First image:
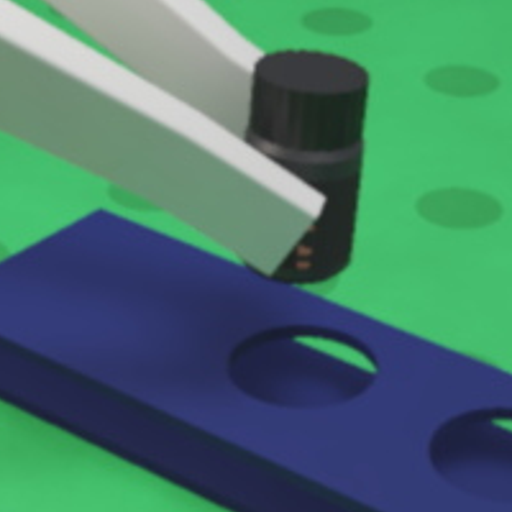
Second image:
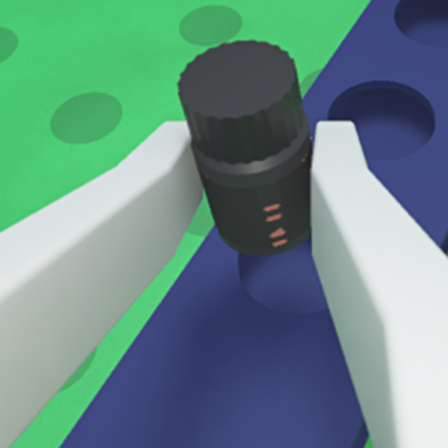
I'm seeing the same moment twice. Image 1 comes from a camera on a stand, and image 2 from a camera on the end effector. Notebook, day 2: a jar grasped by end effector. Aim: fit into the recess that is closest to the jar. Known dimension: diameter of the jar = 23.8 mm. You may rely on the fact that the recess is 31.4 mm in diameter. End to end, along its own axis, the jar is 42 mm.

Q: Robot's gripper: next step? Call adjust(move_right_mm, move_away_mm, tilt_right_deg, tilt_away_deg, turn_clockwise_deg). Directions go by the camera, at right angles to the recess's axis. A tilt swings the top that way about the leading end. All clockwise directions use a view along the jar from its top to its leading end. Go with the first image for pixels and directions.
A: adjust(2.4, -6.0, -4, -2, 0)
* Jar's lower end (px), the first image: [292, 261]
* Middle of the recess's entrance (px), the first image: [302, 365]
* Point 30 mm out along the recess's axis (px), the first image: [304, 239]
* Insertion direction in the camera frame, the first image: [-0.05, 0.85, 0.52]
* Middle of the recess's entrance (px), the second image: [301, 255]
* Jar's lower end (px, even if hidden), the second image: [269, 217]
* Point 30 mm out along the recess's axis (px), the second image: [291, 180]
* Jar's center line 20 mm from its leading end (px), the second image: [255, 156]
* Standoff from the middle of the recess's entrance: 21.3 mm
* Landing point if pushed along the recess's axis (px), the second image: [278, 268]
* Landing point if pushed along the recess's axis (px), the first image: [291, 349]
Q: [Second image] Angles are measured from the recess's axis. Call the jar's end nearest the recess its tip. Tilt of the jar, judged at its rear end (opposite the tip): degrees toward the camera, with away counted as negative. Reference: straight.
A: -4°
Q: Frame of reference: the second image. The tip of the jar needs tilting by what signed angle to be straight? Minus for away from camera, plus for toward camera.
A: -4°
